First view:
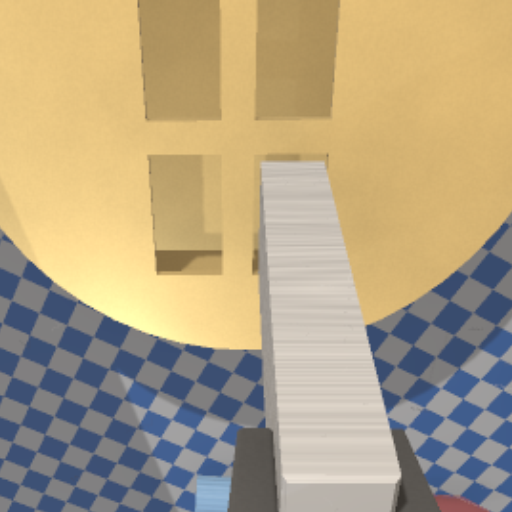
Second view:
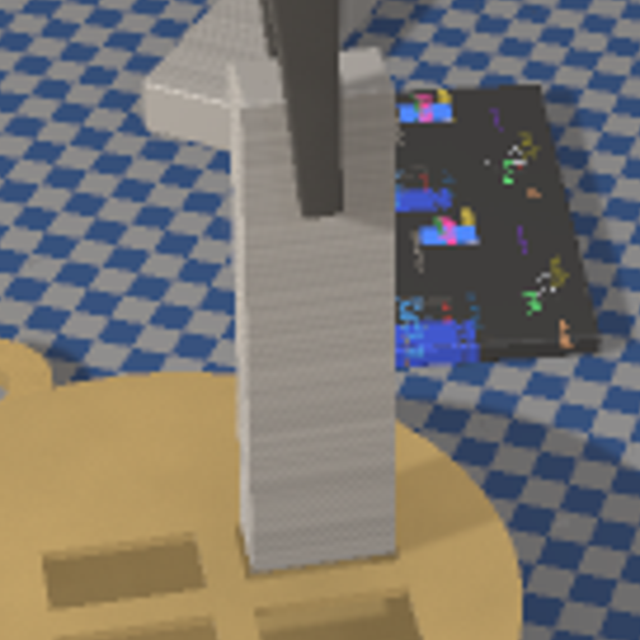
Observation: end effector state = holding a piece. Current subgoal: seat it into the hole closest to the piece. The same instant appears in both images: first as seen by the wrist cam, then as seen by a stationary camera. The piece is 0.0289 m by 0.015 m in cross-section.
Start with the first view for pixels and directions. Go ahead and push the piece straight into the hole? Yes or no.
Yes. It's lined up and straight, so slide it straight in.
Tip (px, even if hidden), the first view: (289, 218)
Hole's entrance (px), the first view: (288, 217)
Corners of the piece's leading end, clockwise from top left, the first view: (263, 163), (320, 163), (313, 268), (261, 268)
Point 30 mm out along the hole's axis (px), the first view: (295, 273)
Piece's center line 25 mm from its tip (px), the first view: (295, 264)
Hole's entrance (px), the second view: (316, 543)
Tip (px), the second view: (317, 541)
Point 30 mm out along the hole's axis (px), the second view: (315, 427)
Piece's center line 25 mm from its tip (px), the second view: (316, 445)
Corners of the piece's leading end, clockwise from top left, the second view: (245, 529), (377, 510), (390, 553), (255, 573)
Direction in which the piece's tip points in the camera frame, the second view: [-0.04, 0.86, 0.50]
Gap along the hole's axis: 0.2 mm
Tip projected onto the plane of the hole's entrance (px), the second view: (317, 542)
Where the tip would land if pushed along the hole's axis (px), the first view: (289, 218)
